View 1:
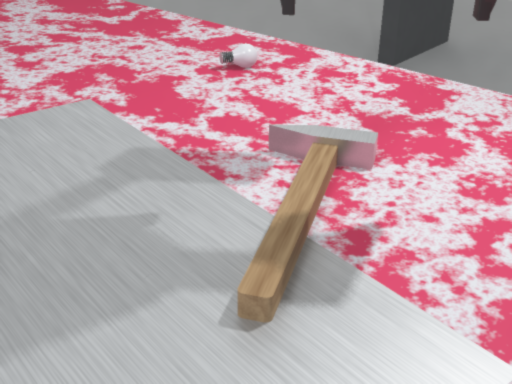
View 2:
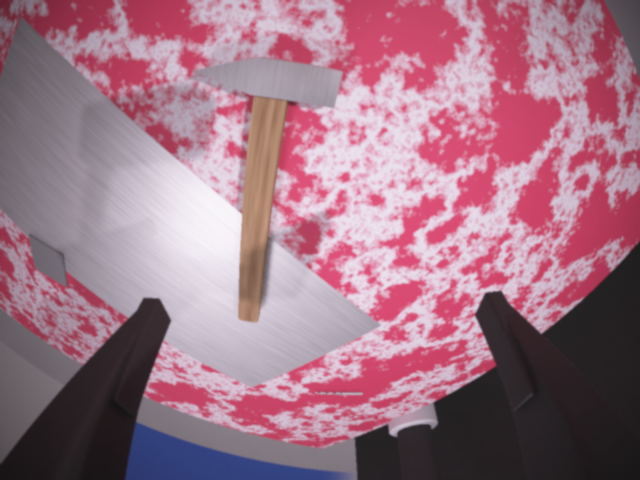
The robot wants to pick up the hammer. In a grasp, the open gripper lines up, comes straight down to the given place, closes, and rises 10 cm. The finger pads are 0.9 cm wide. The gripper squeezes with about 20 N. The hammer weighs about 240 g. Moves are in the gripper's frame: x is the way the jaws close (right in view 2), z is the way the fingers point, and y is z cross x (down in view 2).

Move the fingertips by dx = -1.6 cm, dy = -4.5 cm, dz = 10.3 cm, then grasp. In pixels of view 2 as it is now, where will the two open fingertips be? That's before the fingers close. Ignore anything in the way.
(197, 111) and (385, 102)

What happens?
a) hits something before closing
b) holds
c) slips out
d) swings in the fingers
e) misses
c
